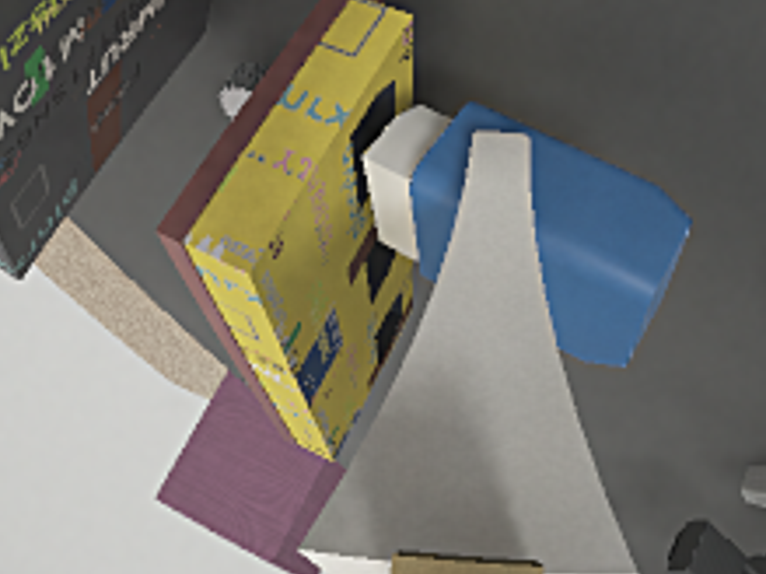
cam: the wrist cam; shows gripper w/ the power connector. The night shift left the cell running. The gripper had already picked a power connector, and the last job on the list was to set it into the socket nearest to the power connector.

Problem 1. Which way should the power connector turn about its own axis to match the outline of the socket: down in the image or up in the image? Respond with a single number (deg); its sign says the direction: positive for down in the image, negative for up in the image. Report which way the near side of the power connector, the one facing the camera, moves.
2

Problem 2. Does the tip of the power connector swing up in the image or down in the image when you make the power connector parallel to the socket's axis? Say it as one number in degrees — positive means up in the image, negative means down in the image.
-4

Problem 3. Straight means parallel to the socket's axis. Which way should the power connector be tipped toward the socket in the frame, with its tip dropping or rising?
dropping

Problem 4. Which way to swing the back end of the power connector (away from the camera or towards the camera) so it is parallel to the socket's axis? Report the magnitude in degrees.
9° away

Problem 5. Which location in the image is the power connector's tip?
(397, 168)

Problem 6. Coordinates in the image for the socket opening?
(375, 142)

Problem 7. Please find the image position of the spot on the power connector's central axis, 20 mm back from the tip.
(508, 224)

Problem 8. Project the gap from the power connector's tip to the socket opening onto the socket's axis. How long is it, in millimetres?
6 mm

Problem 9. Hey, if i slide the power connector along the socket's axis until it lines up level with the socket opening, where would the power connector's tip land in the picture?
(362, 154)
